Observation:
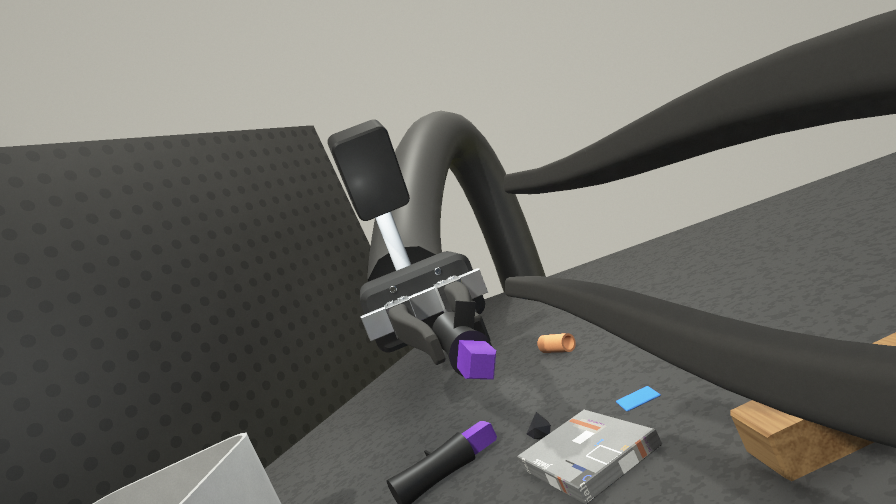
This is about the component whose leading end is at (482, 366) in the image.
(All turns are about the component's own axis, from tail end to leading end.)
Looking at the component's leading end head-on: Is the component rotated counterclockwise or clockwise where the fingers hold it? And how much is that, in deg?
26° clockwise

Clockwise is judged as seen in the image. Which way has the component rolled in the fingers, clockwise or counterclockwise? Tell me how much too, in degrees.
26° clockwise

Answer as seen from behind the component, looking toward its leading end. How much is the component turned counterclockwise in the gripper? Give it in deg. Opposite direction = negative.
+26

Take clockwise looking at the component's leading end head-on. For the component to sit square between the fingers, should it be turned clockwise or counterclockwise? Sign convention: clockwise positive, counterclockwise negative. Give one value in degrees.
-26
